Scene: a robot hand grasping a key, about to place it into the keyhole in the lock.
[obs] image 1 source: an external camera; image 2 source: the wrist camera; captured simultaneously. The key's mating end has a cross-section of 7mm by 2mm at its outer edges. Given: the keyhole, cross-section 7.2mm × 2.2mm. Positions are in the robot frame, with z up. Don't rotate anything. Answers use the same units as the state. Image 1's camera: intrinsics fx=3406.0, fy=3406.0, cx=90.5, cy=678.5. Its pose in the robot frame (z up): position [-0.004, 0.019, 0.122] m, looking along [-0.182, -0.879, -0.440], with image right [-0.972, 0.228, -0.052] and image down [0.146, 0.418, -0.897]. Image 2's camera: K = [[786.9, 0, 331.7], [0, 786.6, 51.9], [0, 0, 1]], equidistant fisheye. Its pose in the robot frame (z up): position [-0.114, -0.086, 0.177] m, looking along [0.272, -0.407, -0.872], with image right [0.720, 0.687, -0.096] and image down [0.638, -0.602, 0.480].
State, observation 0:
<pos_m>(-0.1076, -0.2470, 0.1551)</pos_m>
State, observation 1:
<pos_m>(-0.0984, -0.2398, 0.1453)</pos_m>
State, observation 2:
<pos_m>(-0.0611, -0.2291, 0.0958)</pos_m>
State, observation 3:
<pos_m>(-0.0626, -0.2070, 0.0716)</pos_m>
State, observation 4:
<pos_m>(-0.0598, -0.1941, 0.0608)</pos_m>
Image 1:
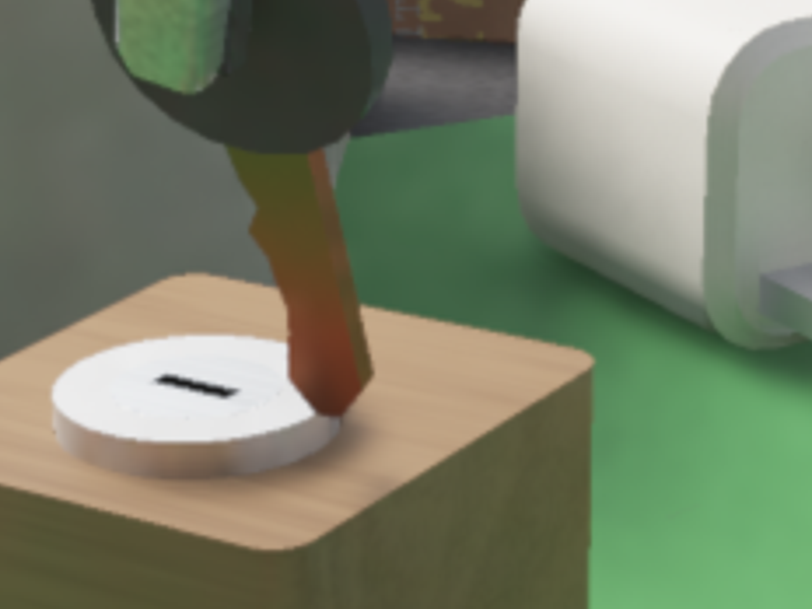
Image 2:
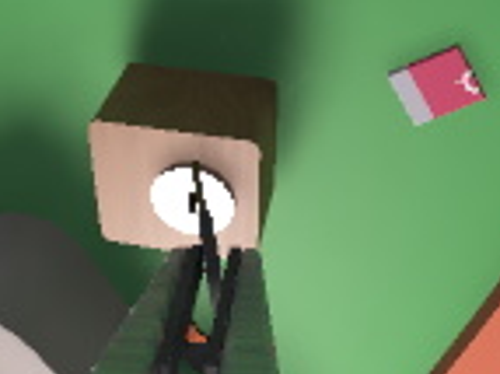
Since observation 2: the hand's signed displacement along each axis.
(0.0013, 0.0350, -0.0350)
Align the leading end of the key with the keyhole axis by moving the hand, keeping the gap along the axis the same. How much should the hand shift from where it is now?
(0.0074, -0.0112, 0.0000)
